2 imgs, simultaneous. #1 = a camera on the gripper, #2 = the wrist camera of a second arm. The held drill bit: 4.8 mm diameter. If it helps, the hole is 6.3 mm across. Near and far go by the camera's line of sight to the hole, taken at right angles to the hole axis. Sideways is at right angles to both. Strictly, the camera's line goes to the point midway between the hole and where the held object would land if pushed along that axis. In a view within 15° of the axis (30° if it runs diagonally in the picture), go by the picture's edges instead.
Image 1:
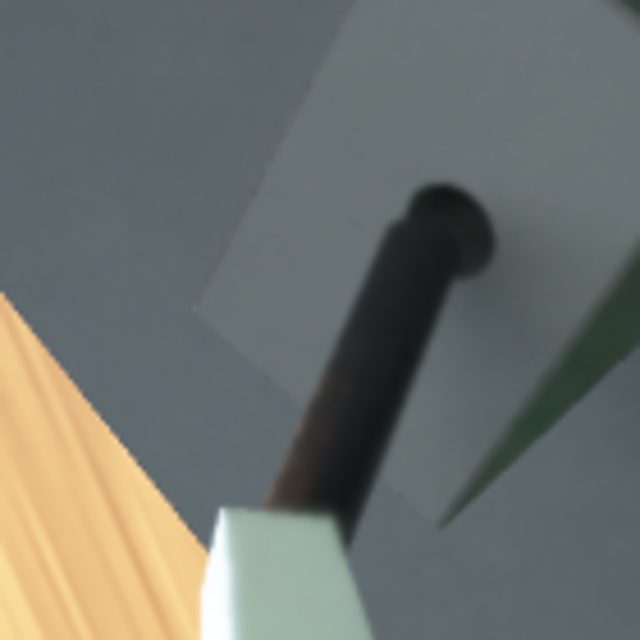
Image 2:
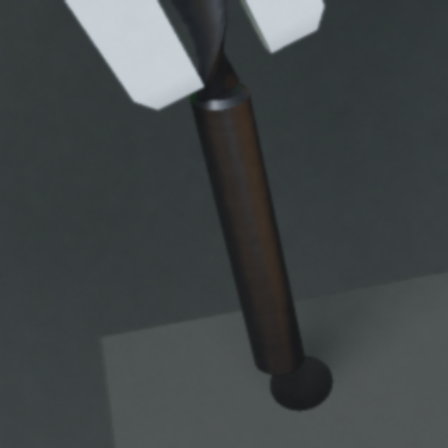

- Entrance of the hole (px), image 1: (449, 231)
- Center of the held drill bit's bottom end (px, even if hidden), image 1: (423, 243)
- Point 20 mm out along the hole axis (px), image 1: (260, 367)
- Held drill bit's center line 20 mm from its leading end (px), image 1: (324, 484)
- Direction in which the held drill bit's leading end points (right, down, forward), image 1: [0.39, -0.67, 0.63]
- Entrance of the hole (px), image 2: (301, 383)
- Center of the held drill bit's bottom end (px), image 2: (280, 363)
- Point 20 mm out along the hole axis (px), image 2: (249, 261)
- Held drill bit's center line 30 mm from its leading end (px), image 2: (211, 57)
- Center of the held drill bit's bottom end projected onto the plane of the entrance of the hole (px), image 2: (290, 384)
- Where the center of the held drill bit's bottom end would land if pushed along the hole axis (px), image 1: (458, 219)

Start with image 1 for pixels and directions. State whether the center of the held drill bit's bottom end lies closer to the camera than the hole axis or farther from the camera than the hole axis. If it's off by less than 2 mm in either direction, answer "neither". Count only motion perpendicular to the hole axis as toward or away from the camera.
neither

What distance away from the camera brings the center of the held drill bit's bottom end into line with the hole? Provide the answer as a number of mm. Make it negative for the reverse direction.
1

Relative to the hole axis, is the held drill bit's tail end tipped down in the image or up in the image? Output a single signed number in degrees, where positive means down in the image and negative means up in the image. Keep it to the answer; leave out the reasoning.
21

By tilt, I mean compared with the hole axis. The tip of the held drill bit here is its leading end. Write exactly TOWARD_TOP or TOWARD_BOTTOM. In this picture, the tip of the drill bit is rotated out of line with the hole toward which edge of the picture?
TOWARD_TOP

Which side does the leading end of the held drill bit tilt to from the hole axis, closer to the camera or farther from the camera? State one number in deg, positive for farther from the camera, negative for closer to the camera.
1

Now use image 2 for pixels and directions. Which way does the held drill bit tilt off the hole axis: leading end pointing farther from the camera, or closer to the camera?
Closer

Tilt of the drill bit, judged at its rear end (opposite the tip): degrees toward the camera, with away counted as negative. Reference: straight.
-19°
